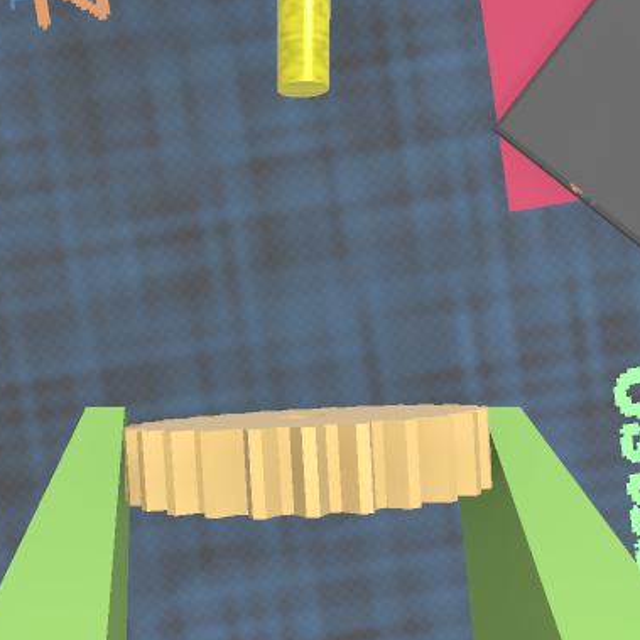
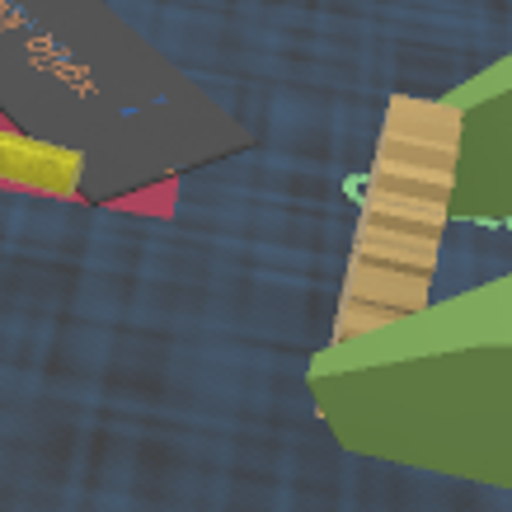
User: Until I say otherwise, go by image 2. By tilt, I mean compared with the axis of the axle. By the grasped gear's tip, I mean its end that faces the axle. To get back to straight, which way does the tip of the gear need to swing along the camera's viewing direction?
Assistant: Away from the camera

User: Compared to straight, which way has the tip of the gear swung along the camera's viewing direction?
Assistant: Toward the camera

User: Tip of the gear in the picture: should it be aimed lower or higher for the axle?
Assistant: higher

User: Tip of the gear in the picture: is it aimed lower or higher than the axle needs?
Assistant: lower

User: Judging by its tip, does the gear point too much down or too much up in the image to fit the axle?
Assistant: down
